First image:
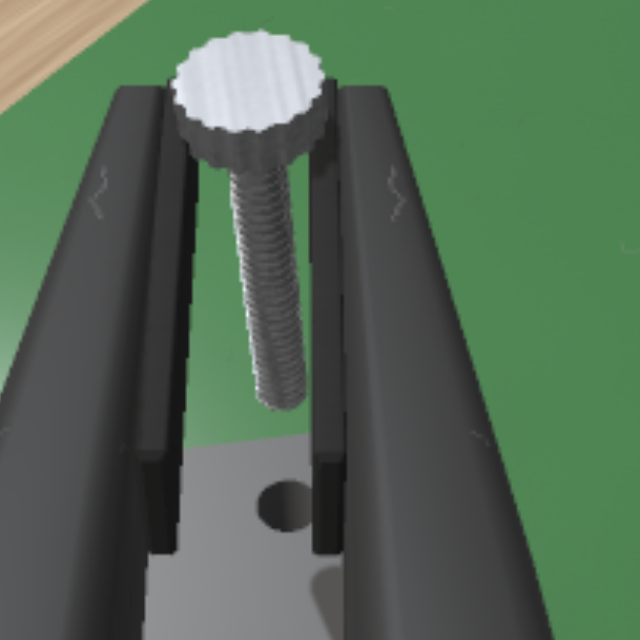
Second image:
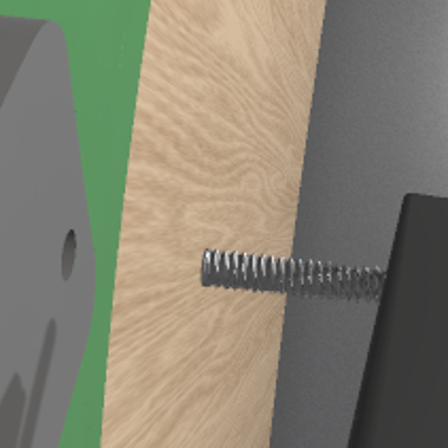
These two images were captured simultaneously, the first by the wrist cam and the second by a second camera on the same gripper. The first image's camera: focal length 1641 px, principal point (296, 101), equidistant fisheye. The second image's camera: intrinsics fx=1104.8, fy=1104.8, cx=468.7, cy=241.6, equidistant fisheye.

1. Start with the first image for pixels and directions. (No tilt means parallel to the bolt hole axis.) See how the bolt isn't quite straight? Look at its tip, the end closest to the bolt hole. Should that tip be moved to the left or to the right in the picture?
Left

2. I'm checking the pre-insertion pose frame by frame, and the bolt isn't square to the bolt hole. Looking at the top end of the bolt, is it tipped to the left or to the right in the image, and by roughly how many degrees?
To the left, about 2°

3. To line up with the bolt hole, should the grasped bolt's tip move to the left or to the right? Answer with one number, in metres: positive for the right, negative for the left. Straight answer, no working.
-0.0001

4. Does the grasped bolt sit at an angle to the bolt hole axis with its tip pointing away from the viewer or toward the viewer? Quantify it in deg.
Away, 1 deg
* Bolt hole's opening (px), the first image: (288, 505)
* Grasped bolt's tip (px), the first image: (282, 392)
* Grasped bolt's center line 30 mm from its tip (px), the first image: (257, 163)
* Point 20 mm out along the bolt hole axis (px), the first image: (281, 382)
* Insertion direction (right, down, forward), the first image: [0.03, 0.75, 0.66]
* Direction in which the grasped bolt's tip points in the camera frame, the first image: [0.06, 0.74, 0.66]
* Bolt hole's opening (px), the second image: (68, 255)
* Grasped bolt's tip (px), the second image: (204, 267)
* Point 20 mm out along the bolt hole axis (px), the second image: (225, 276)
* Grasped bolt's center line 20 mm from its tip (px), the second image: (365, 285)
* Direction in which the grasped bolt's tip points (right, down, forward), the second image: [-0.99, -0.11, -0.07]
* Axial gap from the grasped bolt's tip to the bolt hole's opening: 0.0171 m
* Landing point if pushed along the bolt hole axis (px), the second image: (71, 249)
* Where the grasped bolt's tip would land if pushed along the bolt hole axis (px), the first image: (288, 496)

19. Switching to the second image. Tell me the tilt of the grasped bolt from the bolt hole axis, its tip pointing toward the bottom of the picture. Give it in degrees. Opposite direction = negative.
+1

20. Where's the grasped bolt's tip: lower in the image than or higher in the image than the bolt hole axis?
Higher

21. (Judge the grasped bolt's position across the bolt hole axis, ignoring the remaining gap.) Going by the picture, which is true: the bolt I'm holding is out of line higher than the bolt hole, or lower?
higher
